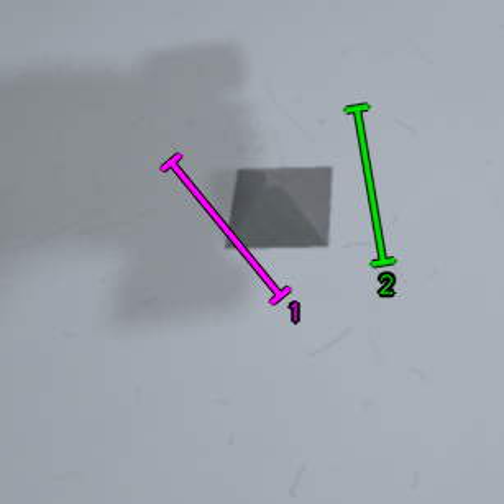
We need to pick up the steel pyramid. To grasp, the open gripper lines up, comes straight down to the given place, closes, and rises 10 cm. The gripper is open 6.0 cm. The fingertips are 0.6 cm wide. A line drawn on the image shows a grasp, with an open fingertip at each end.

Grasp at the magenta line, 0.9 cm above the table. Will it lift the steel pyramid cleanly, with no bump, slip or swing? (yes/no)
no
